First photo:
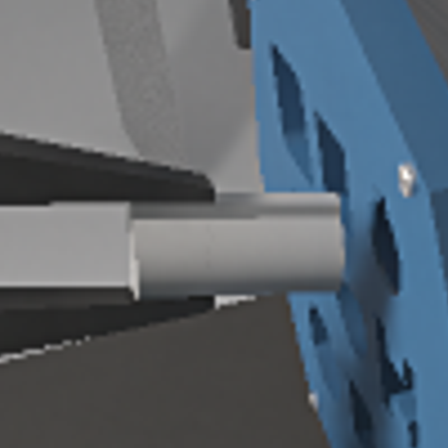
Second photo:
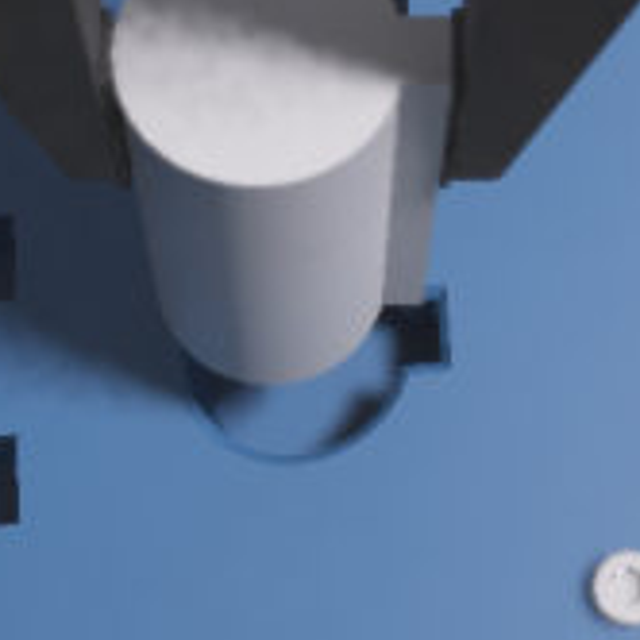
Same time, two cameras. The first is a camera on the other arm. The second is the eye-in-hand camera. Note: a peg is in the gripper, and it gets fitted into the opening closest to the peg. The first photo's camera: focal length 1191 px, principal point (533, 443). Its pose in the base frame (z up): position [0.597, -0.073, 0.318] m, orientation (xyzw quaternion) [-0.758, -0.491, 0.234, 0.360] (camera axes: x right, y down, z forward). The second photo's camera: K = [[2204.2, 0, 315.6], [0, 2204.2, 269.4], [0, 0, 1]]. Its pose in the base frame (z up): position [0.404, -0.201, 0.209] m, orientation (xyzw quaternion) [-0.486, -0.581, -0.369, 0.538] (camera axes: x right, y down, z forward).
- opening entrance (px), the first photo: (384, 247)
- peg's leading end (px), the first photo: (334, 249)
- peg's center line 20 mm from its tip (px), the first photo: (248, 250)
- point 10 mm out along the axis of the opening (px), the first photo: (344, 256)
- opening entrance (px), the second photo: (290, 341)
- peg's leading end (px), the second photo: (270, 275)
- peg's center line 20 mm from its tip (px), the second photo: (266, 189)
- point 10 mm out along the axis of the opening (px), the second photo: (270, 316)
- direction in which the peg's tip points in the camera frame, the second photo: [0.00, 0.35, 0.94]
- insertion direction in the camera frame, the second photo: [0.17, 0.25, 0.95]
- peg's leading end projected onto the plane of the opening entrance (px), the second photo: (293, 306)
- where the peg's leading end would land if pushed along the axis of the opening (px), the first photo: (380, 239)
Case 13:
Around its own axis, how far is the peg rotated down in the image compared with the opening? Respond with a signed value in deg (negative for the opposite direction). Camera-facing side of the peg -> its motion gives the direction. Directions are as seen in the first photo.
3
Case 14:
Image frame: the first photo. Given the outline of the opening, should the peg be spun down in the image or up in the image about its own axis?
up
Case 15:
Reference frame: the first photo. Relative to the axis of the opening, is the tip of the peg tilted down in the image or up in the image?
down
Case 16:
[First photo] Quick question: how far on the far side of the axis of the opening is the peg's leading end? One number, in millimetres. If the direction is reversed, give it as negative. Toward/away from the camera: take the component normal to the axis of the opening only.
2.7
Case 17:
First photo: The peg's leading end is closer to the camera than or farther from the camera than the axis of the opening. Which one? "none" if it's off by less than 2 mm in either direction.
farther
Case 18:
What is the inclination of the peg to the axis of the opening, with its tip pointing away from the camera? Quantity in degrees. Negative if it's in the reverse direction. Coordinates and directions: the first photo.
1
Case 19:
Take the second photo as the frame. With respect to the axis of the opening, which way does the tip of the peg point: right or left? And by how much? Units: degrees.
10° left
